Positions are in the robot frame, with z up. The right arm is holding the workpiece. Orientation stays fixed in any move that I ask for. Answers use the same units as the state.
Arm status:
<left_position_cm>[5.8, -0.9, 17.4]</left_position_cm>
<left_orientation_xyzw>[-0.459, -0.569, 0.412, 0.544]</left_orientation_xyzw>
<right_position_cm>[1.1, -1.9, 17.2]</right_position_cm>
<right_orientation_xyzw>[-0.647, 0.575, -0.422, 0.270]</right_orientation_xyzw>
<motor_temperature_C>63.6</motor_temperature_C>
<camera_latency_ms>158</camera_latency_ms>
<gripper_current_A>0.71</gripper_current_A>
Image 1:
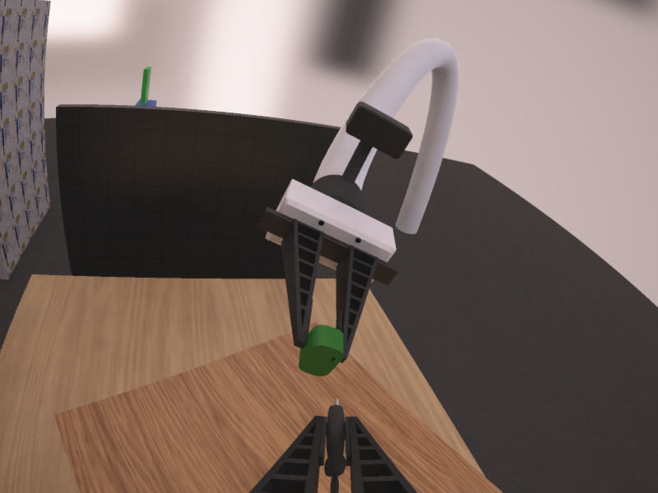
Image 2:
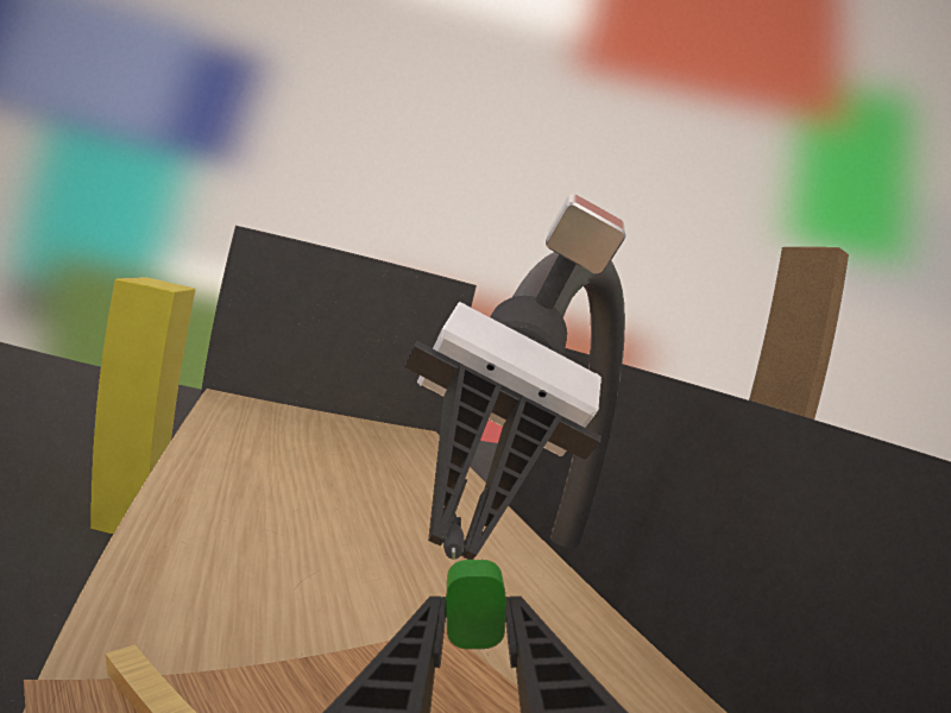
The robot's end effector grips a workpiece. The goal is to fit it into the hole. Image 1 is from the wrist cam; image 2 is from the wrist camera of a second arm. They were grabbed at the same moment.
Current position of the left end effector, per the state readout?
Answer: [5.8, -0.9, 17.4]
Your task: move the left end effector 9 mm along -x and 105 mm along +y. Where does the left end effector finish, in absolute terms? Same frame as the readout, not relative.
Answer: [4.9, 9.6, 17.4]
